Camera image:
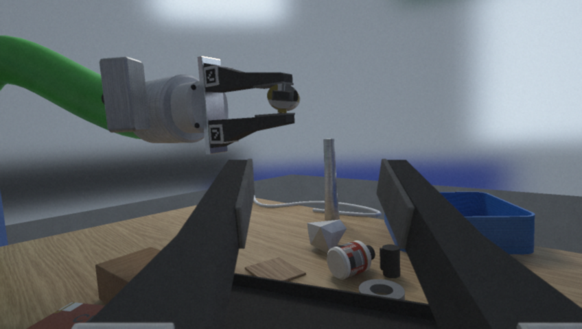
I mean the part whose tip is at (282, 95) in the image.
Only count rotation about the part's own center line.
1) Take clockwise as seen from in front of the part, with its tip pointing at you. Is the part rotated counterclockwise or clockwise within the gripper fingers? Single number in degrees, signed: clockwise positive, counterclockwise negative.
+7
